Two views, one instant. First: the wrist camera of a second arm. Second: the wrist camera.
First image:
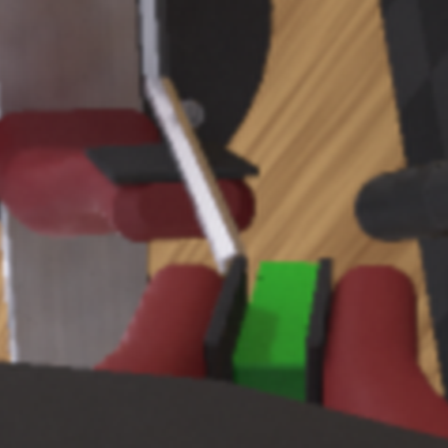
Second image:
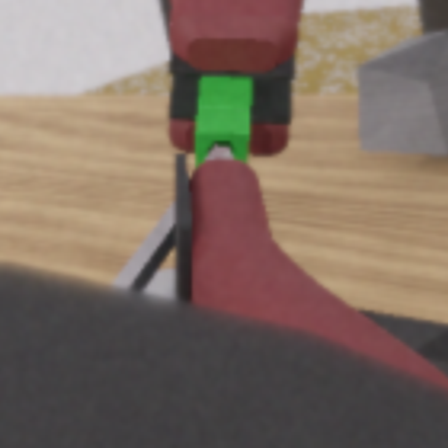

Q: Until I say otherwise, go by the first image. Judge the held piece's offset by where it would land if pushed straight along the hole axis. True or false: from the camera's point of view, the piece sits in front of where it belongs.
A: False
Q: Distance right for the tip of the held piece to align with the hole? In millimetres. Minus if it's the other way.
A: 5.9
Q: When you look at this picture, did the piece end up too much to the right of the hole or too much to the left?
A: left
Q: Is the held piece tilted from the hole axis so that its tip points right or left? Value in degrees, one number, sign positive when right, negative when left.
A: 21
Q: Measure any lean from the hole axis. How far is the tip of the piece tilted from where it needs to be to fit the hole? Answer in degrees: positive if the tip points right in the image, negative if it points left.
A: +21°
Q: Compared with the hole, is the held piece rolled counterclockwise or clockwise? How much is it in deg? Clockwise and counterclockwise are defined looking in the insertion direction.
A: Unclear from this view: probably between 22° clockwise and 5° counterclockwise. A closer look or another angle would help.
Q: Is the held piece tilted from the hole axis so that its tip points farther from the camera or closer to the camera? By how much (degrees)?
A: 8° farther
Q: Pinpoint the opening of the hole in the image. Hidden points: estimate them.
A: [293, 295]
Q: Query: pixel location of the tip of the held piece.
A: [235, 265]
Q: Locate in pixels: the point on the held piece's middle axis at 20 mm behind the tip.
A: [195, 171]
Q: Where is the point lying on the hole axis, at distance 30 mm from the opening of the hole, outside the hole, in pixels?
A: [312, 203]
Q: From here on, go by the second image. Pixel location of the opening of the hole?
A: [221, 152]
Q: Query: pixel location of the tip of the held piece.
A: [221, 157]
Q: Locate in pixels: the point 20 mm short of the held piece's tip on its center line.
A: [171, 226]
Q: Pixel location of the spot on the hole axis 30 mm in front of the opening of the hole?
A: [209, 333]
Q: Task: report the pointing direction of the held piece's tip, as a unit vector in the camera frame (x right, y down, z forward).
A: [0.33, -0.43, 0.84]
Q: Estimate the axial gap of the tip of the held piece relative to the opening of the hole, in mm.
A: 8.6
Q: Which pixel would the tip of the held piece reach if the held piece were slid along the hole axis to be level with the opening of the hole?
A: [224, 111]
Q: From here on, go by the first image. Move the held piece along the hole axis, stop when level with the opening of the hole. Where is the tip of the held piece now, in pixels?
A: [225, 296]
